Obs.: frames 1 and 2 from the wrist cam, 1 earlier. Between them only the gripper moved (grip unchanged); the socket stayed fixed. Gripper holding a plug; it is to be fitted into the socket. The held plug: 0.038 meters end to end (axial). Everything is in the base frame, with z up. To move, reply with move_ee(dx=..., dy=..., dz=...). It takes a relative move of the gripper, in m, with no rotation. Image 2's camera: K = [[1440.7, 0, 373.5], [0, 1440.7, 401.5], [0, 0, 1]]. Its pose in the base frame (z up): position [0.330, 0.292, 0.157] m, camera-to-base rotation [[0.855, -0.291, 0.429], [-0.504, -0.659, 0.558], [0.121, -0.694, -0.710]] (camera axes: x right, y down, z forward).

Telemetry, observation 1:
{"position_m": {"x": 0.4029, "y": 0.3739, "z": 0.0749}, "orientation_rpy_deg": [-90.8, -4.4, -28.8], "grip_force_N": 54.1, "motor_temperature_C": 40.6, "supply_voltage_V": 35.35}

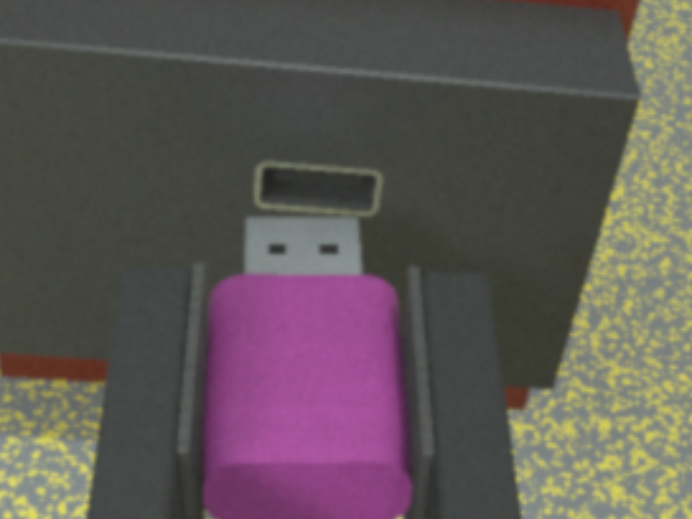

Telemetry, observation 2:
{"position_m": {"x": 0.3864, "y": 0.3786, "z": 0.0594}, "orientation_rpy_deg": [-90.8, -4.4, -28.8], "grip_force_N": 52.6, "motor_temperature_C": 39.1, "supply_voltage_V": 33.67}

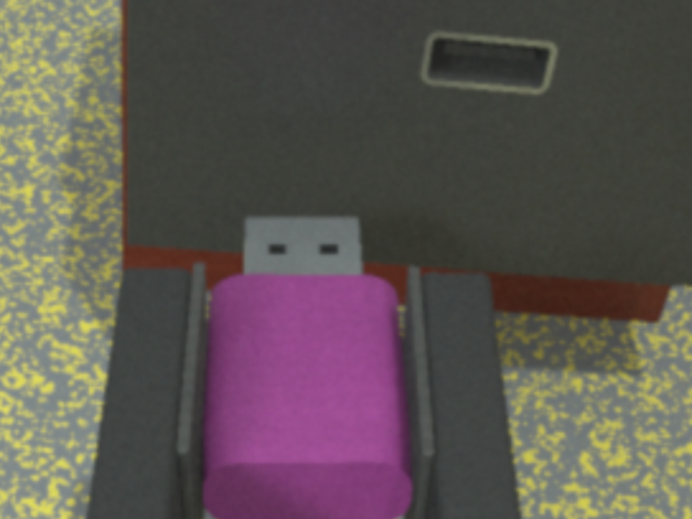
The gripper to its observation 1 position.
move_ee(dx=0.0165, dy=-0.0047, dz=0.0155)
